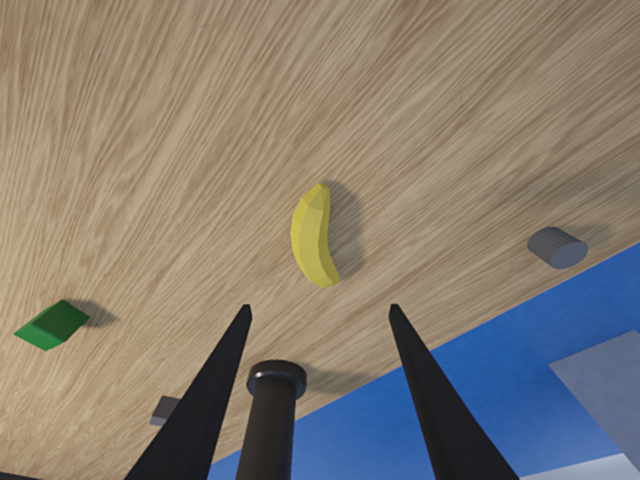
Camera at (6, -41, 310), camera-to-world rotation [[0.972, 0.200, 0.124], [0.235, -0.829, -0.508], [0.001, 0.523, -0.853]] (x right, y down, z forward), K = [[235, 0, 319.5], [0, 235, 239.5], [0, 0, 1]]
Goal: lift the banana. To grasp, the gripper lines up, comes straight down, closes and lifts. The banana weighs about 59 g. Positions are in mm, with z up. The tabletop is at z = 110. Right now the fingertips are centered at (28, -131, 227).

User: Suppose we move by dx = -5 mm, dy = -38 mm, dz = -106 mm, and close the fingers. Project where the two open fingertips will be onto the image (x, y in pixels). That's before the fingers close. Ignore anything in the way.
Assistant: (269, 251) and (341, 251)

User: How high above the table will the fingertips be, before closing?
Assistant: 12 mm

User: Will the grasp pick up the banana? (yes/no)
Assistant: yes

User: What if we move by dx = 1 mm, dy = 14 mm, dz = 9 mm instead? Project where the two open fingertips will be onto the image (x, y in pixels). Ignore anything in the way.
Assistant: (250, 305) and (408, 304)

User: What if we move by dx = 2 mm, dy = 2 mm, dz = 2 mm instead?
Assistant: (254, 312) and (396, 311)
